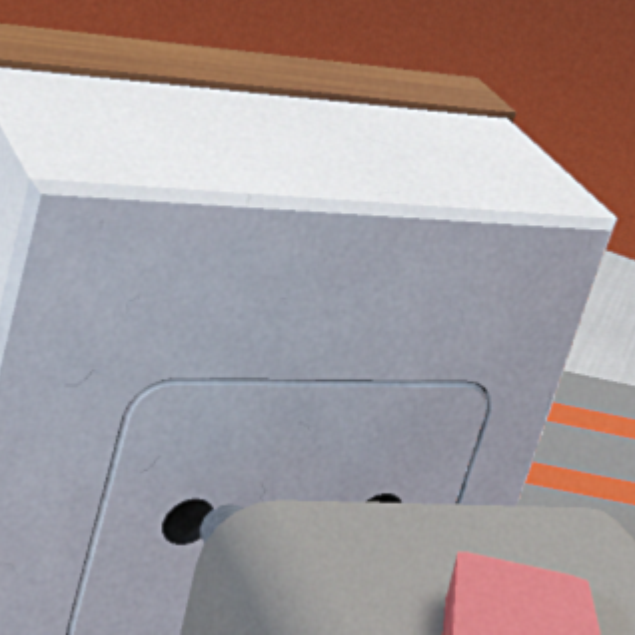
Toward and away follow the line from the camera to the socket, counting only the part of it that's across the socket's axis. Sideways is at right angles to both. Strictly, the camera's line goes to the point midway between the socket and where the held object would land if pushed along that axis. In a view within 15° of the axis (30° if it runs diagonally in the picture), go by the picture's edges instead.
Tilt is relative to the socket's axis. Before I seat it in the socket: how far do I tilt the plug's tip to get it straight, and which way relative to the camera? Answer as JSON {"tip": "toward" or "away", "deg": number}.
{"tip": "toward", "deg": 8.2}
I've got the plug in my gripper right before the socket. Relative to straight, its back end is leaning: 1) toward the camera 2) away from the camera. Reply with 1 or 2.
1
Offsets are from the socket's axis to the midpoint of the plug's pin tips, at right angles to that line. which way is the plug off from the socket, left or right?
right
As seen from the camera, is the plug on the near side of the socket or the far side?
near
